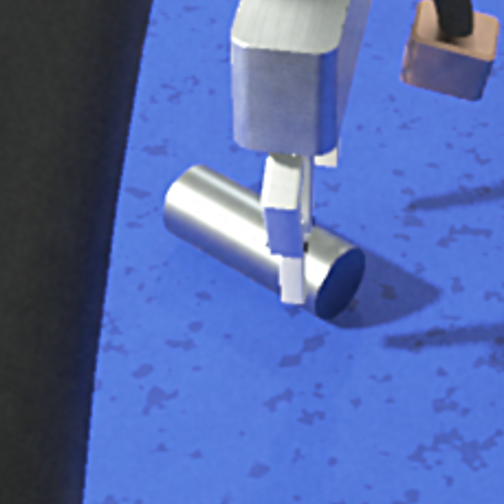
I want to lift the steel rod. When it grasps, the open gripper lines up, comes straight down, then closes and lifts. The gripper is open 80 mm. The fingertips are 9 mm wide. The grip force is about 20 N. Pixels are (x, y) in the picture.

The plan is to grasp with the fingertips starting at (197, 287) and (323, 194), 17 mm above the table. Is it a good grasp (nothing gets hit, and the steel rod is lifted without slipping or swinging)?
Yes.
